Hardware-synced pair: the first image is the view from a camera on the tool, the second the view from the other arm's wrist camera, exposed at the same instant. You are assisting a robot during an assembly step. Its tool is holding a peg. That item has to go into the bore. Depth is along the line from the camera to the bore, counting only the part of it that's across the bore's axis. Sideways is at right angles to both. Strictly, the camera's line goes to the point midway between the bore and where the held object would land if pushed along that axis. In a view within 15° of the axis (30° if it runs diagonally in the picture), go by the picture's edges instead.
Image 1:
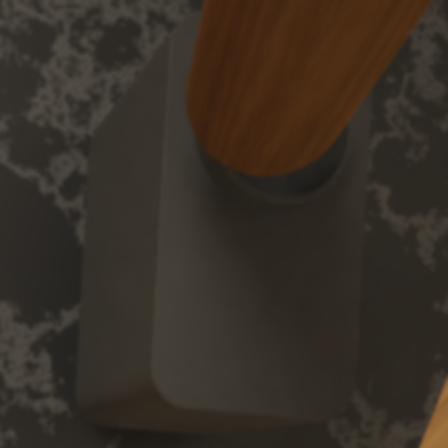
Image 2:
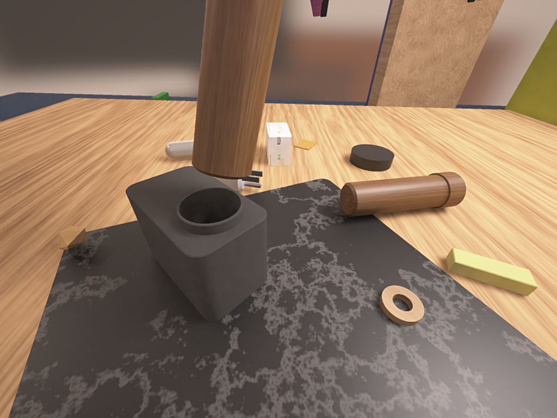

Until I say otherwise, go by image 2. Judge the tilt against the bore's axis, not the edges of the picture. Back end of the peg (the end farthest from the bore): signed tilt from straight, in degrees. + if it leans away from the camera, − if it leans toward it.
12°
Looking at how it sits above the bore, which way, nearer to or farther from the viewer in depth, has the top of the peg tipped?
Away from the viewer
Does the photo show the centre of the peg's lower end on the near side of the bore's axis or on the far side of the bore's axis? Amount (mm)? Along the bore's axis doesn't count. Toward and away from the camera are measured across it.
far side, 8.8 mm
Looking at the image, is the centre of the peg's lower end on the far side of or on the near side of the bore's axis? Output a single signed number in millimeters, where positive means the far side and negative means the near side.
8.8
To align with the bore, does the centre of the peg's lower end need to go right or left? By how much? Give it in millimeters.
left, 8.4 mm
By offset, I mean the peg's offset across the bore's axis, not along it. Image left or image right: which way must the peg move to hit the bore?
Image left
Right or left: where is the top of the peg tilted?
right
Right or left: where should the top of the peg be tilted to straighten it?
left
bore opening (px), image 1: (282, 120)
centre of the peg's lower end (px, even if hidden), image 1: (266, 98)
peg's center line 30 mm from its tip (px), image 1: (302, 15)
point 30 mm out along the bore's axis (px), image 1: (371, 50)
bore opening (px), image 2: (210, 204)
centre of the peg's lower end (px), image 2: (222, 171)
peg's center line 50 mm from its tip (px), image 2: (236, 66)
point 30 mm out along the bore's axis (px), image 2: (201, 151)
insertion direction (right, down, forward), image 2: [-0.03, 0.80, 0.60]
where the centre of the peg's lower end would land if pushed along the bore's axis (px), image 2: (224, 193)
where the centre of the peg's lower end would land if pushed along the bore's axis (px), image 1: (231, 128)
